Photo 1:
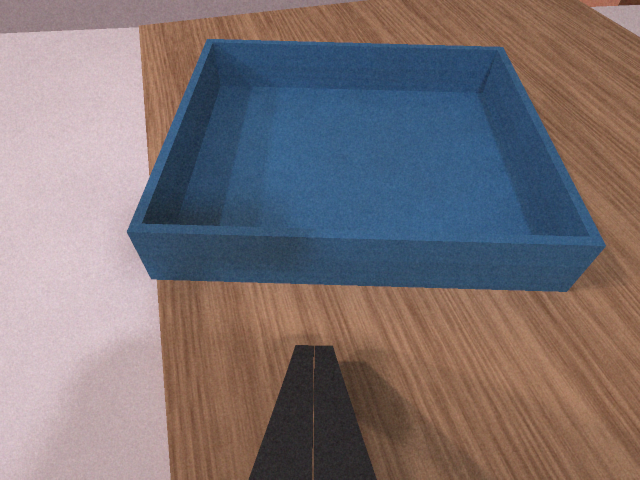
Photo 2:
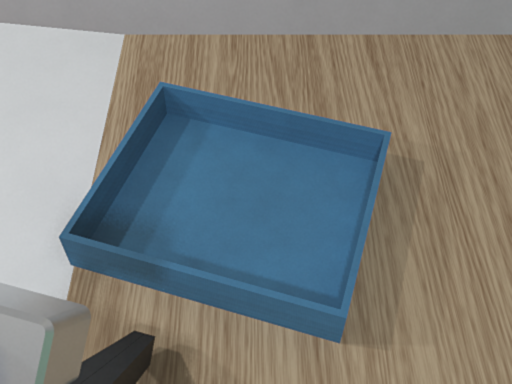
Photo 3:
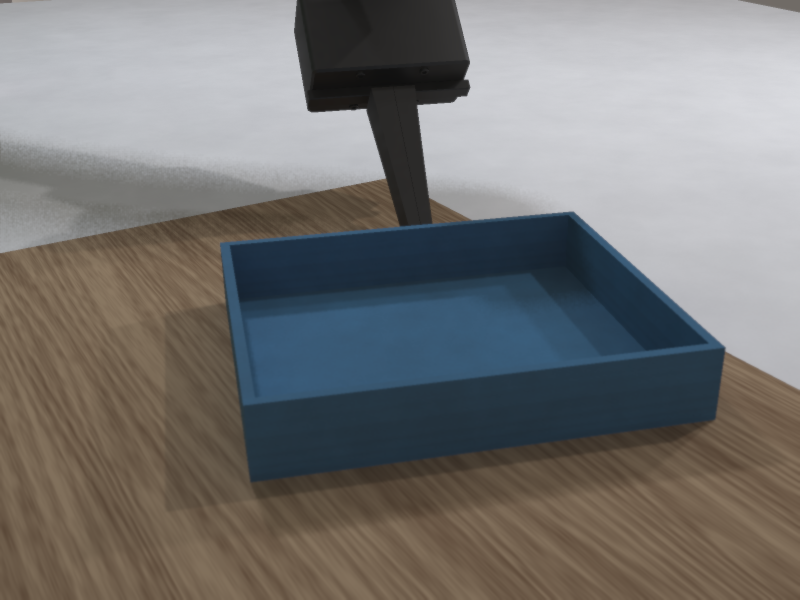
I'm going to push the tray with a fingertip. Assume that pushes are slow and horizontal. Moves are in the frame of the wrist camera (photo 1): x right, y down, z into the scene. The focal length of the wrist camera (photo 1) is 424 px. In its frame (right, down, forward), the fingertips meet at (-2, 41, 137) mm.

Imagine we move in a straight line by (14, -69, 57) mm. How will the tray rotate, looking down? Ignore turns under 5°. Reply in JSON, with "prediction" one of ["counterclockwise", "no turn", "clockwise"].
{"prediction": "no turn"}

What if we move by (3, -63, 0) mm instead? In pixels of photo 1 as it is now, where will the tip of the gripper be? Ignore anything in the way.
(323, 173)
